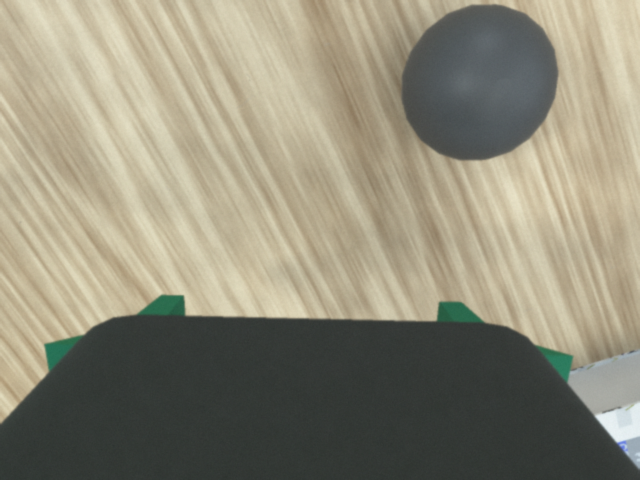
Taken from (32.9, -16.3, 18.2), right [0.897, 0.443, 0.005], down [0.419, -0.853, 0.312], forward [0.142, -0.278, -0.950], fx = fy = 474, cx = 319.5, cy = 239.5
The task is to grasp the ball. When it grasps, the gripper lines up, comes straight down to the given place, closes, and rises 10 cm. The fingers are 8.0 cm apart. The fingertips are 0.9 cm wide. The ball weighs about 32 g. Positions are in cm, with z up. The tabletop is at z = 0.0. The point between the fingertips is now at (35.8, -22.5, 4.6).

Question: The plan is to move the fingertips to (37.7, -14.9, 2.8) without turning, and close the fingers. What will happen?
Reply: It's held firmly, and lifts cleanly.
